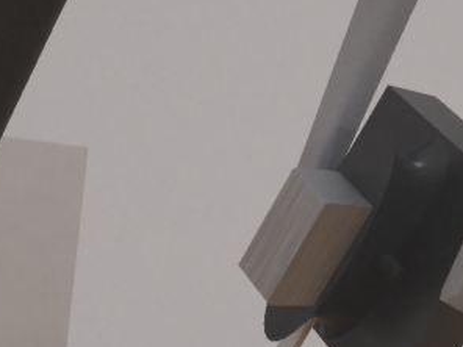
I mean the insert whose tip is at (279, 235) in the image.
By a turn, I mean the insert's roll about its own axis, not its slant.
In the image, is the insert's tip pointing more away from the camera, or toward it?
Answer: toward
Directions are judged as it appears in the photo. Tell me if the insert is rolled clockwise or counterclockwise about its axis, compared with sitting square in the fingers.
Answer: clockwise
